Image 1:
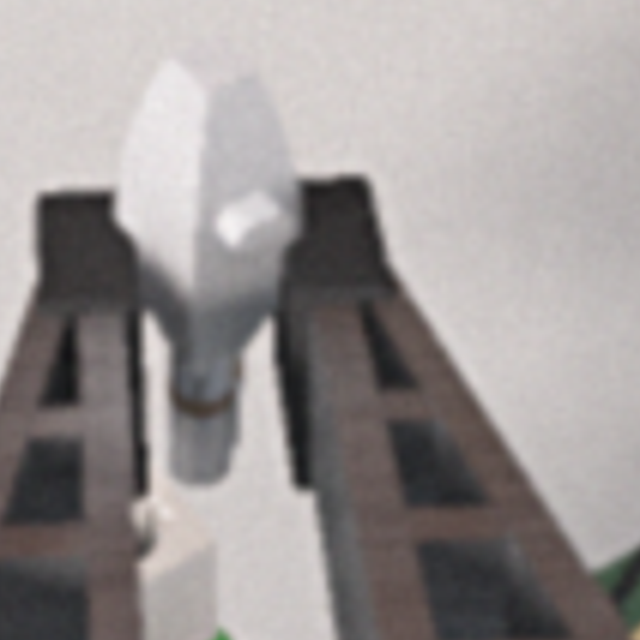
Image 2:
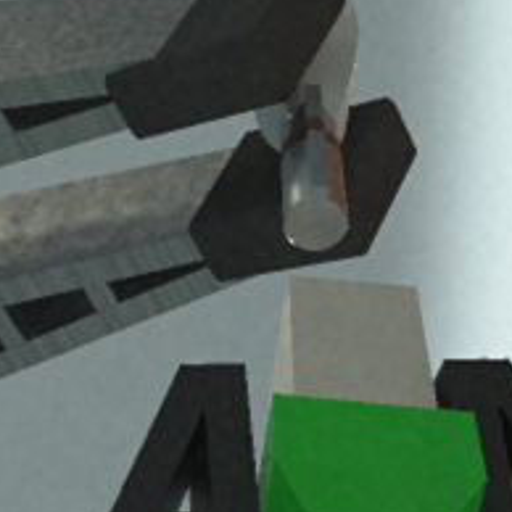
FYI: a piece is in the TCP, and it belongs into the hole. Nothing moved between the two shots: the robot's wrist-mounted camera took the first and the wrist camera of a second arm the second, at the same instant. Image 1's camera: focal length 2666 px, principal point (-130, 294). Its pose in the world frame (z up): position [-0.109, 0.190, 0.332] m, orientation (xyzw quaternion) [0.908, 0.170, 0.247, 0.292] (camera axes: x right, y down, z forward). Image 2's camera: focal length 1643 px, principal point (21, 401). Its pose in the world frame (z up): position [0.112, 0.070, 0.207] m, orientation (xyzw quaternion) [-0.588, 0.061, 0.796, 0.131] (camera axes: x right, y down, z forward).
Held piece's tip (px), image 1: (198, 462)
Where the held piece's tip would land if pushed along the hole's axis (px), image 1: (198, 519)
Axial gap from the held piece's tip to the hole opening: 7.2 mm
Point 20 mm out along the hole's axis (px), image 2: (327, 200)
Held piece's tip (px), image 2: (315, 224)
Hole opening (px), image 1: (123, 531)
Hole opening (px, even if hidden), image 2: (340, 342)
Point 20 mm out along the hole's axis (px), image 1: (116, 366)
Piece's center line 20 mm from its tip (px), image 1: (205, 280)
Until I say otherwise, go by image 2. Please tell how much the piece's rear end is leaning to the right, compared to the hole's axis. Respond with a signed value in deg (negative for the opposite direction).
0
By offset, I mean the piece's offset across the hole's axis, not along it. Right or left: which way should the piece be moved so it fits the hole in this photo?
right
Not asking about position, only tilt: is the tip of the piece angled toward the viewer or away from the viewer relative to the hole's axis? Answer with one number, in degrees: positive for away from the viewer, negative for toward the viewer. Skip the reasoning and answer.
1
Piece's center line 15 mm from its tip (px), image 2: (308, 124)
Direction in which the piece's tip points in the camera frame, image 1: [0.08, 0.60, 0.80]
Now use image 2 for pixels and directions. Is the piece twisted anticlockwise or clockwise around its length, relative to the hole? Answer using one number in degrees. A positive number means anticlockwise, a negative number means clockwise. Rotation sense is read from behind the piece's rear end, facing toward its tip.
-2
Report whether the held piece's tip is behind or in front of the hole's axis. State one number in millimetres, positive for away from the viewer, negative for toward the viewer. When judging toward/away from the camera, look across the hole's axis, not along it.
-5.1
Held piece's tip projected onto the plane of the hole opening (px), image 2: (319, 278)
